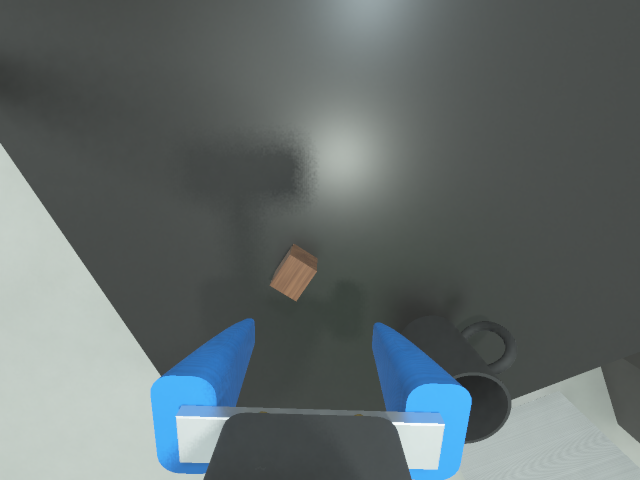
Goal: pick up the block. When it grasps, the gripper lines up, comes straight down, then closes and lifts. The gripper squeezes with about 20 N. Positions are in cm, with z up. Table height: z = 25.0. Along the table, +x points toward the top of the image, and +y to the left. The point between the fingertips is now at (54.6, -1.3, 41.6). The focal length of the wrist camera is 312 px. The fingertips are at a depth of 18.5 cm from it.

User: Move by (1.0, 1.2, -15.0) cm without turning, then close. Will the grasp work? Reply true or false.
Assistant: false
